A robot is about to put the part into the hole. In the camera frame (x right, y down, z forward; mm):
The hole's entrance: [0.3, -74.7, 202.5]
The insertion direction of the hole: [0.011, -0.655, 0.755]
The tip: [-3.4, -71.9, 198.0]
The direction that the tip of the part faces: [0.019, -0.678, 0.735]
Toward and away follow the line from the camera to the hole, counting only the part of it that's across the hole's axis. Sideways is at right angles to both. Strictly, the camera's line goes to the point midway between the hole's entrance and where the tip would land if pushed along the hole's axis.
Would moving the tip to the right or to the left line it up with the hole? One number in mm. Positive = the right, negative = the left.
4
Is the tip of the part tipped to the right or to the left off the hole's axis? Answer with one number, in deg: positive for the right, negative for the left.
0
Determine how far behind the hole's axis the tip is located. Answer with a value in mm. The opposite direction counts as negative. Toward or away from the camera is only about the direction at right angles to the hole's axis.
-1
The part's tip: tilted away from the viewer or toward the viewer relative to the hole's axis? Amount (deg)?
2° toward
